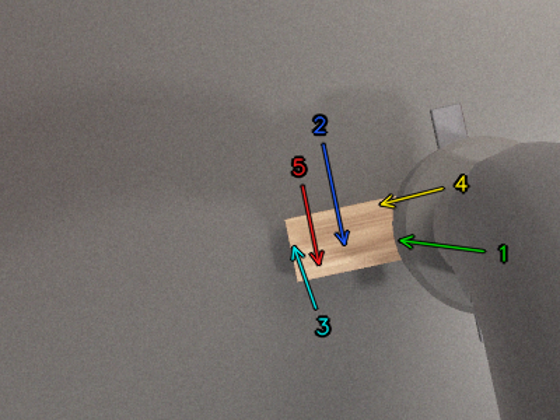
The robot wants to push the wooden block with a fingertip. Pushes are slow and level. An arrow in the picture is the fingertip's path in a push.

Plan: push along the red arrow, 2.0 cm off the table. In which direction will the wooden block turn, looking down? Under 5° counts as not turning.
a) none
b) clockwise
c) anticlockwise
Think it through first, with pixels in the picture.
The push goes from [302, 186] to [318, 263].
In the picture, it goes mostly down.
The center of mass is at [355, 236].
The push's line passes left of the center of mass.
Pushing down, left of the center of mass, turns it counterclockwise.
Answer: c
